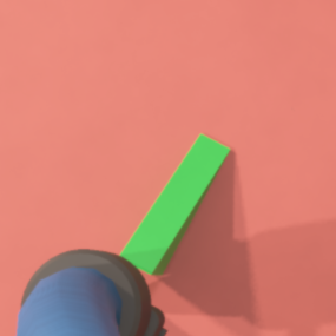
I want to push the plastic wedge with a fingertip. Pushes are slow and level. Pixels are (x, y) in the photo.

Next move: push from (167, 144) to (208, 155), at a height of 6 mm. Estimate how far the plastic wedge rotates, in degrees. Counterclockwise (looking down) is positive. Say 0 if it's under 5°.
-20
